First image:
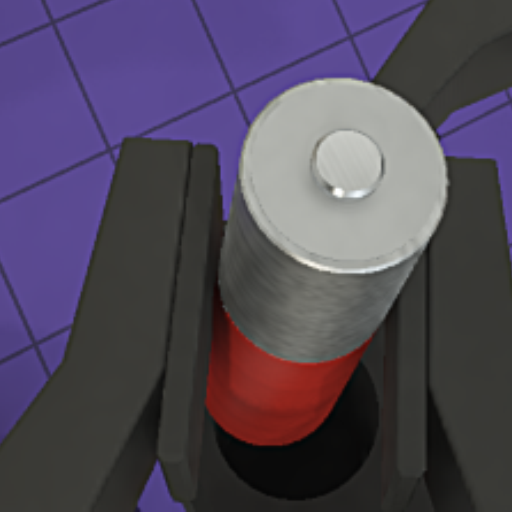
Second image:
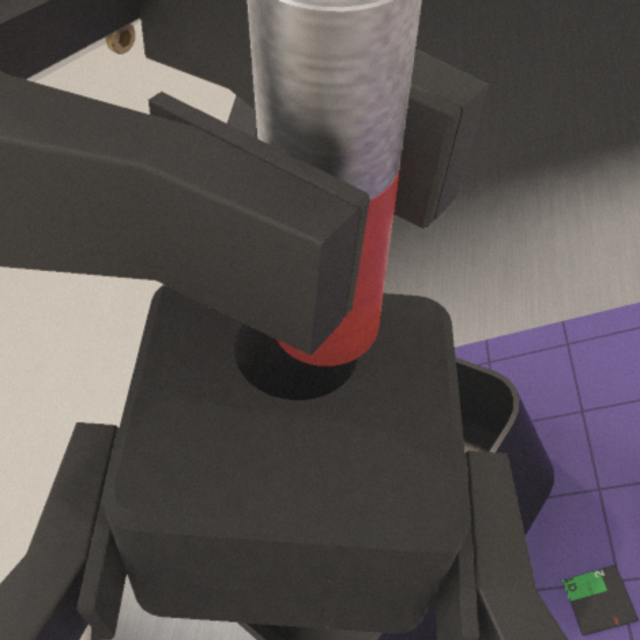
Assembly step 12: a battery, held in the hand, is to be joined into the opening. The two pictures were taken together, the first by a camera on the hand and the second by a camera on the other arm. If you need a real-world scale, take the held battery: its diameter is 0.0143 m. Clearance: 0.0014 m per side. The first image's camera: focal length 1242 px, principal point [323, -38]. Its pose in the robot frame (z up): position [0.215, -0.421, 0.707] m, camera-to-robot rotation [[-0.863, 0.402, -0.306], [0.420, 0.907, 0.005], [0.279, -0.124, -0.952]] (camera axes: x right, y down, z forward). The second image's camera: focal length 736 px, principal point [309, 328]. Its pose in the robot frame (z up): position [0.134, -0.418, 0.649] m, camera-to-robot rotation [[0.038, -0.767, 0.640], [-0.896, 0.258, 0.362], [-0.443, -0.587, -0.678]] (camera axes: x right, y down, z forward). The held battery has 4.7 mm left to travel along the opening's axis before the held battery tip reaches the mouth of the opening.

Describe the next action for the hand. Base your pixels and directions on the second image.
Tilt the battery's rear end 3° to the right and 5° away from the viewer, pivoting on its leading end. Shift the battery 3.6 mm to the left and 1.3 mm toward the viewer. Then guide it straight in.
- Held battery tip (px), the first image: [269, 372]
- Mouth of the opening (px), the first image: [295, 411]
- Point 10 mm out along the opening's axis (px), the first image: [297, 384]
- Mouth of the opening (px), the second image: [296, 348]
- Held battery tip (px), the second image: [325, 322]
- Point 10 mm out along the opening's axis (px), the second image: [299, 300]
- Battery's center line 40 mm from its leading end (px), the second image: [332, 64]
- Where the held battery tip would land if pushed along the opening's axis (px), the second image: [322, 344]
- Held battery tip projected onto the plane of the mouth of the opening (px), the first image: [269, 385]

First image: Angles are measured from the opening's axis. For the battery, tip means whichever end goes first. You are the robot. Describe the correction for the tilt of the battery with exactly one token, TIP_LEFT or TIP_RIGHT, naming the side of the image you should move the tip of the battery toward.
TIP_RIGHT

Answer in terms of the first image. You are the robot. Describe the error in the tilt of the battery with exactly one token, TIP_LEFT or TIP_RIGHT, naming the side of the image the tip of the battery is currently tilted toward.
TIP_LEFT
